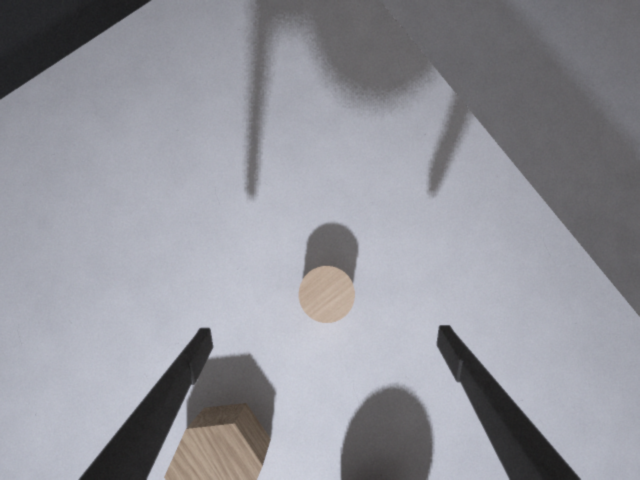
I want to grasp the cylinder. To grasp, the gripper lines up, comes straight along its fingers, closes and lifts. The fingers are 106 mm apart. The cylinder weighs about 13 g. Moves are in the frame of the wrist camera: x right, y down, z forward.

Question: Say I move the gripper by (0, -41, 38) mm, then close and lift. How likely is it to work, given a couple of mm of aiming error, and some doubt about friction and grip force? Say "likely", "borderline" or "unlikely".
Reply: unlikely

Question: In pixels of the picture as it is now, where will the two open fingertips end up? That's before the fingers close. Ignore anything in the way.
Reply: (234, 248) and (411, 246)

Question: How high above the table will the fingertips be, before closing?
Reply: 30 mm

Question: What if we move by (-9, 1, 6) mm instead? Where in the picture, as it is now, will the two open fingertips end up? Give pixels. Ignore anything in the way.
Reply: (198, 335) and (414, 332)

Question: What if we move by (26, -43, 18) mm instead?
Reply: (273, 245) and (473, 242)

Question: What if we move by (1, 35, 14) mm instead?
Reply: (224, 396) and (428, 394)

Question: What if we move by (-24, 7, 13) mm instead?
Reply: (175, 343) and (380, 341)

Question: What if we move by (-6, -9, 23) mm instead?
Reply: (217, 308) and (409, 305)

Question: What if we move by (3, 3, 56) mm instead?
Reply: (246, 314) and (408, 312)

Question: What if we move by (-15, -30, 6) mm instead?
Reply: (187, 271) and (402, 268)
